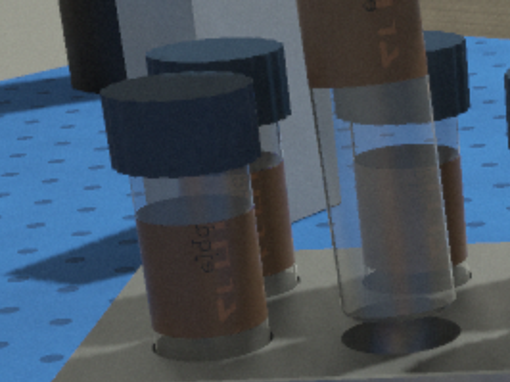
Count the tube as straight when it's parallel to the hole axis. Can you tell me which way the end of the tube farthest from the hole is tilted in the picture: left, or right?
Left
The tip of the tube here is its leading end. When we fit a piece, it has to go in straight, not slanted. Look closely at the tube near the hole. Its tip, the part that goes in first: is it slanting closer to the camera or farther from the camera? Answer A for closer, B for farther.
A
